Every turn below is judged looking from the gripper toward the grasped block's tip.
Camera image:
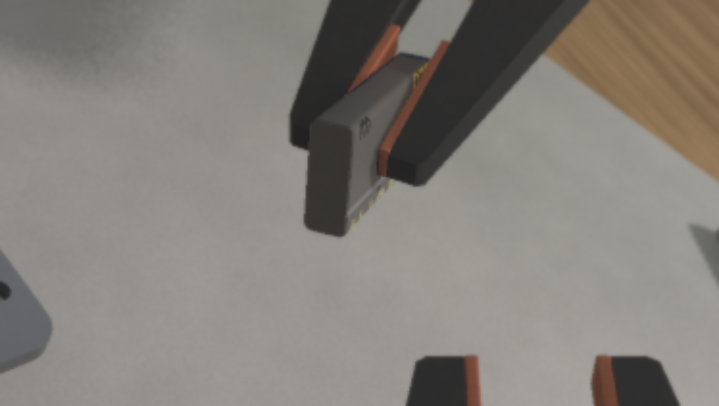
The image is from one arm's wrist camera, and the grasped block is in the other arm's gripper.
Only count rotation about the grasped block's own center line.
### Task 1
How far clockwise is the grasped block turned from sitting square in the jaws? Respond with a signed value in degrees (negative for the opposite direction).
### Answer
7
